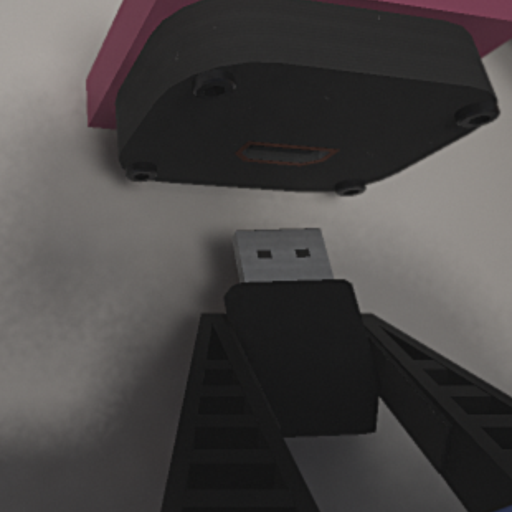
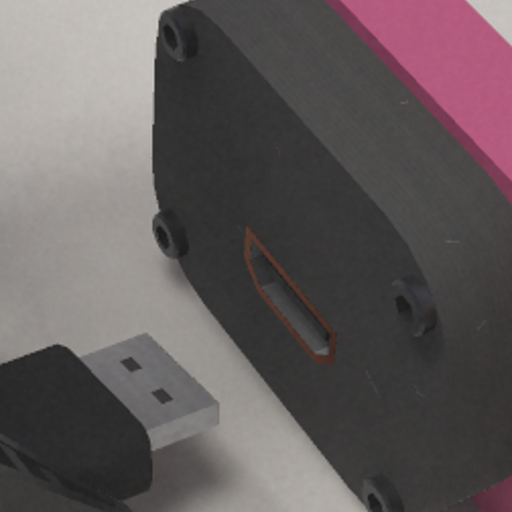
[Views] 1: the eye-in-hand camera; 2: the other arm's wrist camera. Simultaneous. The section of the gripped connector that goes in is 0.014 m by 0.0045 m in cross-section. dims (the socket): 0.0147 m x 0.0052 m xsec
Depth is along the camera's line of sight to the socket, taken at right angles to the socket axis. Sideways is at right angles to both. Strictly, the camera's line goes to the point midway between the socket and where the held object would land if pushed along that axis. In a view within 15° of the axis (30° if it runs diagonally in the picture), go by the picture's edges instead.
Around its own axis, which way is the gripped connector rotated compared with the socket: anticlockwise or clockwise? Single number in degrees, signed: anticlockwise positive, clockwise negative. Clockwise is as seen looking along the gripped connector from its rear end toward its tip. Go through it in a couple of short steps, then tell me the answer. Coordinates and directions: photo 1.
Across its tip, its midline runs from (232, 235) to (315, 232)
Matched to the socket, that would run from (235, 231) to (311, 235)
So it's rolled about 13° anticlockwise
Answer: 13
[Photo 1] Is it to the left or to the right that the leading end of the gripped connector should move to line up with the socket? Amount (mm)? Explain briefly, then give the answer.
Tip at (273, 233), socket at (283, 154)
Gap along the axis ≈ 11.7 mm
Pushed straight in, it lands at (262, 169)
Its miss has a component of 23.6 px to the left
Scale that way ≈ 6.14 px/mm
Offset = 23.6 / 6.14 = 3.8 mm
Answer: 3.8 mm right
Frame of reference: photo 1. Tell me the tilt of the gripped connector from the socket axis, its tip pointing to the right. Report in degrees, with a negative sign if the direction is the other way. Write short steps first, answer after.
Tip at (273, 233)
20 mm back along its center line: (302, 360)
If it were straight, that would be at (297, 361)
The difference has a component of 5.4 px to the right
At about 7.04 px/mm, that's 5.4 / 7.04 = 0.8 mm
Its rear end leans asin(0.8 / 20) = 2° that way, so its tip points to the left
Answer: -2
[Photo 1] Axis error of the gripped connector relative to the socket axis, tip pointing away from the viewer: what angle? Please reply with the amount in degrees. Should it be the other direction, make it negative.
3
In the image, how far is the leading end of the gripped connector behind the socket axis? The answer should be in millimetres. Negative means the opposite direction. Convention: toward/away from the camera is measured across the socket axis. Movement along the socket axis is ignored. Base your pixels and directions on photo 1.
5.0
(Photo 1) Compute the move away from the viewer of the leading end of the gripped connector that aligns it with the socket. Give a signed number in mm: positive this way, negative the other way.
-5.0
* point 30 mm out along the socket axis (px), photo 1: (321, 344)
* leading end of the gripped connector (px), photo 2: (184, 384)
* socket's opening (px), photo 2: (288, 302)
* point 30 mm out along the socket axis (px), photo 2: (23, 416)
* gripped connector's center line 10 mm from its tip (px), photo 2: (97, 417)
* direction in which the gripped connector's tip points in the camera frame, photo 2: [0.86, -0.30, 0.40]
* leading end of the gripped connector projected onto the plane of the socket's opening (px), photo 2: (282, 341)
